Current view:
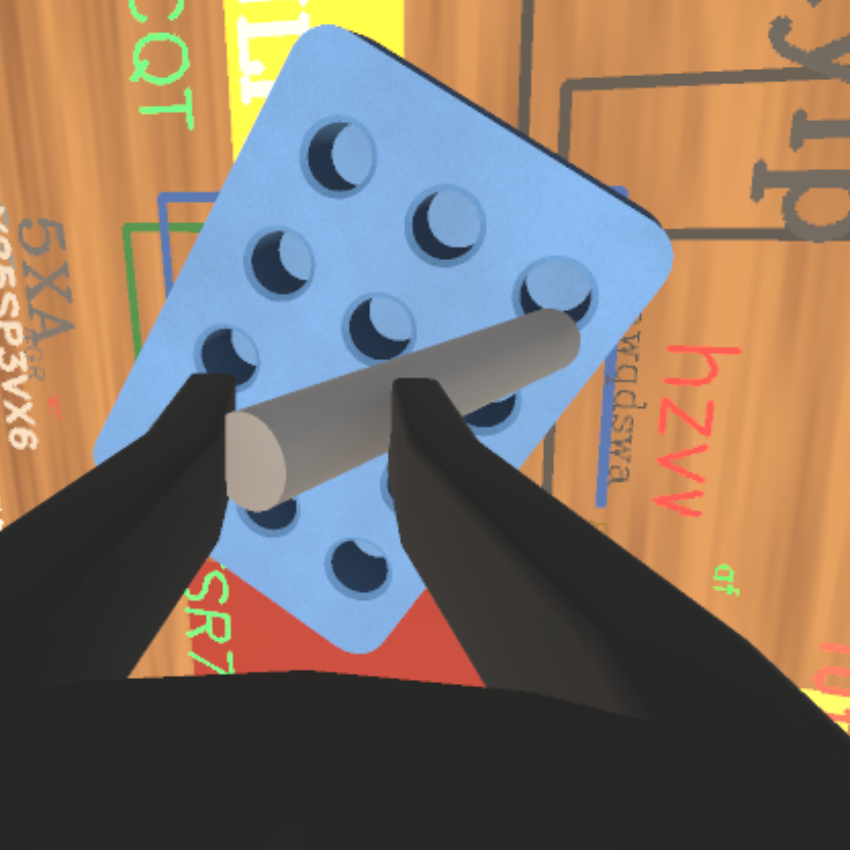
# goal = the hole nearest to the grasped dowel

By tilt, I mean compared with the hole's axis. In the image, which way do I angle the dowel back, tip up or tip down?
Tip up
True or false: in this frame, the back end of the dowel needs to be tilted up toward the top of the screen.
False
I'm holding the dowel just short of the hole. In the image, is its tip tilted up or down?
Down
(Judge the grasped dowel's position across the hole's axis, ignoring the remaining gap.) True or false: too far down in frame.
True
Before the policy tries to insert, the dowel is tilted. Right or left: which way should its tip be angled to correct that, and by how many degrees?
Left, 21 degrees
